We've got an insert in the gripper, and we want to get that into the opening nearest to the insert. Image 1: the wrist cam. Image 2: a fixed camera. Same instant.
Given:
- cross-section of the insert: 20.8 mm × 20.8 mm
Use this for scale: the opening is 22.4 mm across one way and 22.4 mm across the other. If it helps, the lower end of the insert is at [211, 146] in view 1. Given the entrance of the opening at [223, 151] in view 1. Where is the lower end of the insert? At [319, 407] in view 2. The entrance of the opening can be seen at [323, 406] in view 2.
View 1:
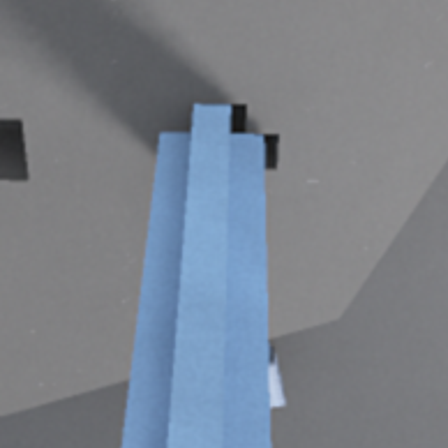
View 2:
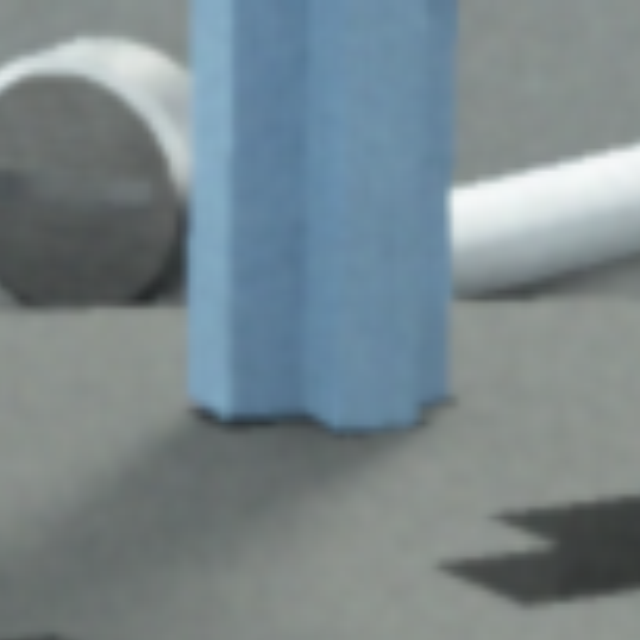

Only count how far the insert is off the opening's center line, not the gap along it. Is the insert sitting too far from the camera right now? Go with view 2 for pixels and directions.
No

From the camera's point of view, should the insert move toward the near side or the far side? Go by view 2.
Toward the far side.
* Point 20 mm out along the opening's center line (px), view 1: [225, 208]
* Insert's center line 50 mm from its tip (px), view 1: [203, 318]
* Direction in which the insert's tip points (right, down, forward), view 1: [0.05, -0.62, 0.78]
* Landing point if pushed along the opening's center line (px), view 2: [319, 414]
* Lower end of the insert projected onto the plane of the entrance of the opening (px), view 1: [211, 144]
